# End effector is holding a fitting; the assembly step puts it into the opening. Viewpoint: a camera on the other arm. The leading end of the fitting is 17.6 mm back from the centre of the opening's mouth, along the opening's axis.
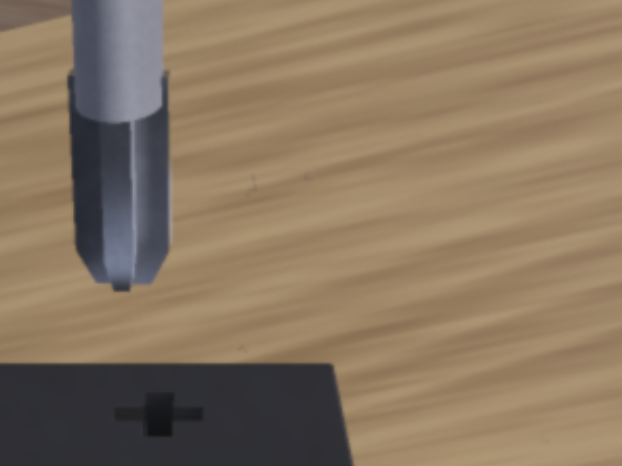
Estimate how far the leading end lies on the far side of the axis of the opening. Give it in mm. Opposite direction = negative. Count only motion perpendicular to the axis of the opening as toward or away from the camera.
0
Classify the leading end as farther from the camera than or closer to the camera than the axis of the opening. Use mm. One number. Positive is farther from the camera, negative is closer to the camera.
0
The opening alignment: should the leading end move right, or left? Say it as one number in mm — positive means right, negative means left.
4
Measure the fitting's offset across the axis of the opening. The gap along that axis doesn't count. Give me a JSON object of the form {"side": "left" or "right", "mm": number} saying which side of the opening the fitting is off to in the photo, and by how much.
{"side": "left", "mm": 4}
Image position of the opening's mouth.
(158, 414)
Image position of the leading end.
(124, 280)
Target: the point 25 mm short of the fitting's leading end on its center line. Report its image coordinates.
(118, 61)
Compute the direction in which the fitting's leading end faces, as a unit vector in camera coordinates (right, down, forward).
[-0.01, 0.87, 0.49]
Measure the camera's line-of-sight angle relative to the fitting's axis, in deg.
67°
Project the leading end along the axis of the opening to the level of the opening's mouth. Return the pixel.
(129, 413)
